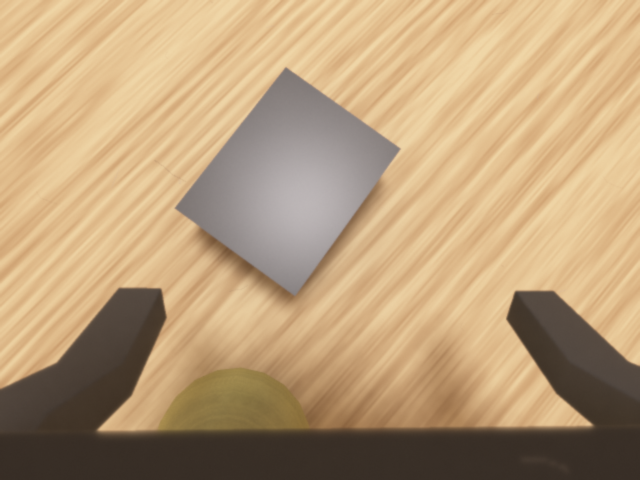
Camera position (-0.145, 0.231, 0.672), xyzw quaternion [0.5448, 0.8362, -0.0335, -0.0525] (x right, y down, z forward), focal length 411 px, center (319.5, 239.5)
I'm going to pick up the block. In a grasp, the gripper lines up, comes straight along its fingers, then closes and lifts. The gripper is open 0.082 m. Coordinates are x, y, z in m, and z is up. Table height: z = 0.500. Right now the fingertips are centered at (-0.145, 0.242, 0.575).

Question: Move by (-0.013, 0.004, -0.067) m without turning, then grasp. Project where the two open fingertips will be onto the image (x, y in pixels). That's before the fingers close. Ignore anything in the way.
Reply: (243, 270) and (446, 272)

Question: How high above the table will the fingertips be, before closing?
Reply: 0.008 m

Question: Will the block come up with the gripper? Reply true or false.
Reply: false

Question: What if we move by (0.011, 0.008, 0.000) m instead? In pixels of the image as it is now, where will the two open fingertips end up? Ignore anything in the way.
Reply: (176, 363) and (526, 362)

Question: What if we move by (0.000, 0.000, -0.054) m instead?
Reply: (213, 298) and (437, 299)
